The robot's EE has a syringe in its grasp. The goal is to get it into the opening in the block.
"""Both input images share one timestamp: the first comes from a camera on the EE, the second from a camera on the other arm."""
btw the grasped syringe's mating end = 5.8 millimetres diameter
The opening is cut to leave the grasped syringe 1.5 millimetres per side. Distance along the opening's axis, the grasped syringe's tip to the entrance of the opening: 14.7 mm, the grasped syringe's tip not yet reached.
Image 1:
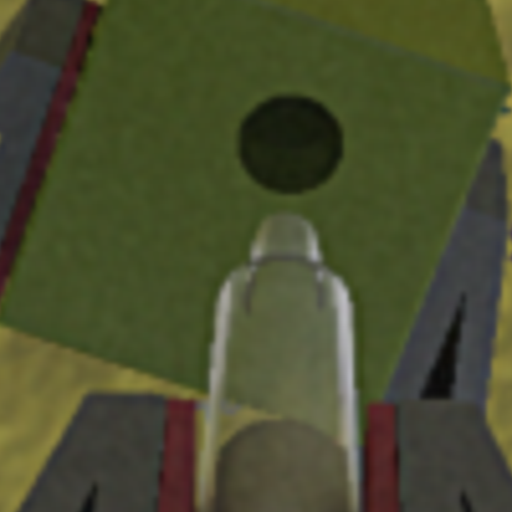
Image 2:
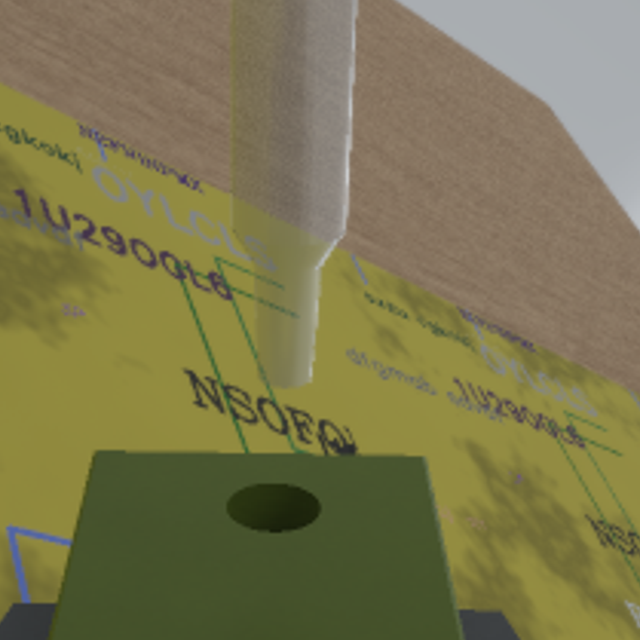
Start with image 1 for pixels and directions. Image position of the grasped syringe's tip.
(285, 241)

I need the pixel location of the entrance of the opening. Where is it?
(290, 144)

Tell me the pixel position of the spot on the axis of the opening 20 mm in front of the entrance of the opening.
(288, 236)

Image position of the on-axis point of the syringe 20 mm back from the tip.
(282, 353)

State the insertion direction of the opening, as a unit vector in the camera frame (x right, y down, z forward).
[0.00, -0.30, 0.95]

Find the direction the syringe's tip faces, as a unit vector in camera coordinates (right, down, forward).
[0.00, -0.30, 0.95]

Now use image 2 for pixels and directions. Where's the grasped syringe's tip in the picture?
(284, 376)

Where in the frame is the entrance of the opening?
(273, 506)

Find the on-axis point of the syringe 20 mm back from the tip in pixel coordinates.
(290, 150)

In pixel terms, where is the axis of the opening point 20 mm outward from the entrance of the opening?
(278, 307)

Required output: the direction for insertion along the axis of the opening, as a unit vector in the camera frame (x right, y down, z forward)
[-0.02, 0.89, 0.45]

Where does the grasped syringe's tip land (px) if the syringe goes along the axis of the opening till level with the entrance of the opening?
(280, 521)

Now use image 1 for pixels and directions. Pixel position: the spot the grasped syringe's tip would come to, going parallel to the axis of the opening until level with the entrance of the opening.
(287, 174)

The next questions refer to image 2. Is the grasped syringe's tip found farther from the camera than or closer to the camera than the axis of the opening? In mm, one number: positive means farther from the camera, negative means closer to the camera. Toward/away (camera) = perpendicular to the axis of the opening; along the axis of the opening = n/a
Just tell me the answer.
-3

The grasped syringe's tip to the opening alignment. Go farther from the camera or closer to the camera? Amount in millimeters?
3 mm farther

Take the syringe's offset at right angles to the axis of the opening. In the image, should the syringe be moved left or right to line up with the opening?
Left

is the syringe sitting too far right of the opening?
yes

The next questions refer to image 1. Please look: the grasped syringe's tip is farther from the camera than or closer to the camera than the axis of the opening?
farther

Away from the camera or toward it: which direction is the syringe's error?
Away from the camera.
